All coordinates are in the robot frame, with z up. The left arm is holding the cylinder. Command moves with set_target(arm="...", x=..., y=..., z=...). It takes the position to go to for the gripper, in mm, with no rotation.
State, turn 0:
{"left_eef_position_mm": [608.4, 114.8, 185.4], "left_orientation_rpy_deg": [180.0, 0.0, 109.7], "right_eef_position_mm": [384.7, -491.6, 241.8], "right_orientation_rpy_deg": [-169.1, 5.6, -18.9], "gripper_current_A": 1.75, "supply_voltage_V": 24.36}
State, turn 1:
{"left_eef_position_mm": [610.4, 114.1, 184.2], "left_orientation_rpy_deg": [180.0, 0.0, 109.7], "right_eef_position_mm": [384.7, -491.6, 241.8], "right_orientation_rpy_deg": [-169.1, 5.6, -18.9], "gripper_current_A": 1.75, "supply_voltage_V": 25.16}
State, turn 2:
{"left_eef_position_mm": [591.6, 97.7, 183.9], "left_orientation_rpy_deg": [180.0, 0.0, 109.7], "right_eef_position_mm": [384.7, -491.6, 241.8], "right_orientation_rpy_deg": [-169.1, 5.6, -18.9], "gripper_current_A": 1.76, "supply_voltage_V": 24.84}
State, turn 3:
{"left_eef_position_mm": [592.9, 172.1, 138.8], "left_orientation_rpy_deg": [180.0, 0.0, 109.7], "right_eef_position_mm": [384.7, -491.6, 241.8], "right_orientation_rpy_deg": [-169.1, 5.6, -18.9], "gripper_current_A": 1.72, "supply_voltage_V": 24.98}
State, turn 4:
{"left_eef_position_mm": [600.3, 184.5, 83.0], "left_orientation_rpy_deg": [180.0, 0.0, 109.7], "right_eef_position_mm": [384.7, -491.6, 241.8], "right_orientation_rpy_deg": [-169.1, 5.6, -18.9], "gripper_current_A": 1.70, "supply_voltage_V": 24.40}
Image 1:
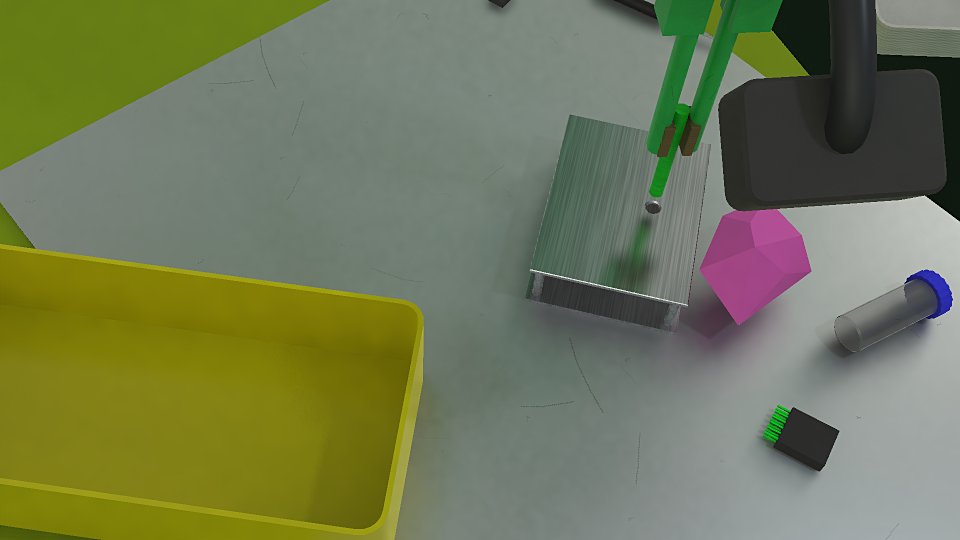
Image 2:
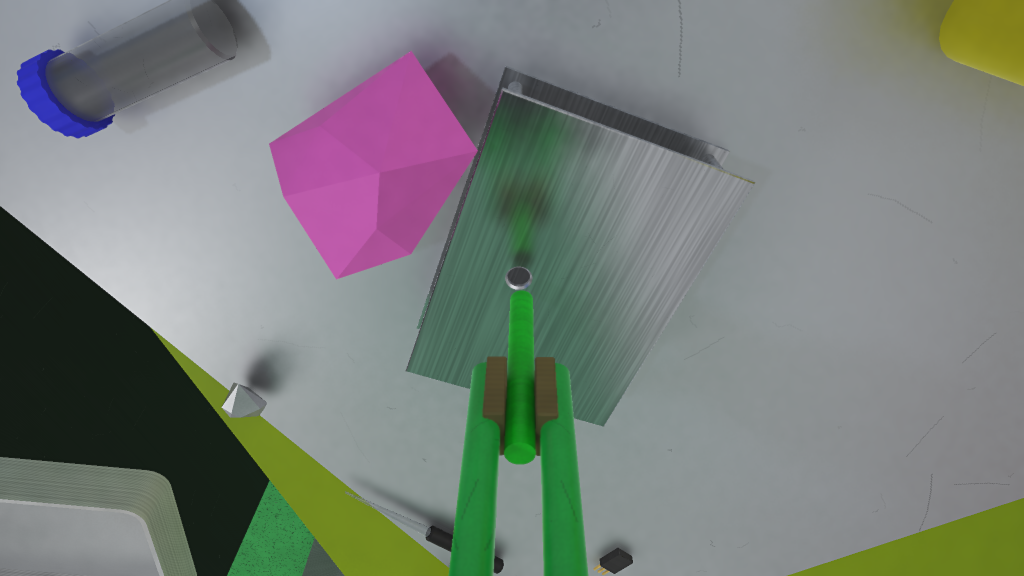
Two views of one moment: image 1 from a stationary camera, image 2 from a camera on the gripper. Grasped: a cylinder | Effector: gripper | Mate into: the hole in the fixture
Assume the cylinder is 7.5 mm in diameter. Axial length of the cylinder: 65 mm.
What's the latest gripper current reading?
1.70 A
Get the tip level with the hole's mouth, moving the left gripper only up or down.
set_target(arm="left", x=600.3, y=184.5, z=69.5)
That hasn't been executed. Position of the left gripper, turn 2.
[591.6, 97.7, 183.9]
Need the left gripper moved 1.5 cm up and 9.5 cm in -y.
set_target(arm="left", x=600.3, y=89.5, z=98.0)
